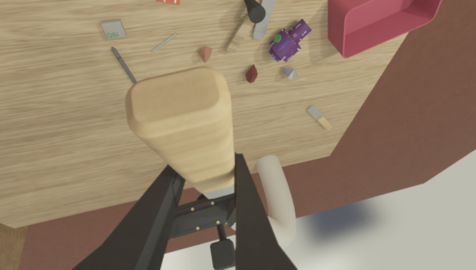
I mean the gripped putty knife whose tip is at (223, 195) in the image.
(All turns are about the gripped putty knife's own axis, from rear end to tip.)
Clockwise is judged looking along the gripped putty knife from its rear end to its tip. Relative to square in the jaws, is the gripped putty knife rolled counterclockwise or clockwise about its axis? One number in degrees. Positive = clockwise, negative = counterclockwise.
-15
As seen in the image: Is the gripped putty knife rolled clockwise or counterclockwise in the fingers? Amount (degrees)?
Counterclockwise, 15°
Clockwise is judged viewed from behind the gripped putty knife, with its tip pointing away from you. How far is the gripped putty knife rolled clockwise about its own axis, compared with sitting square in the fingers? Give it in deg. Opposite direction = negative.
-15
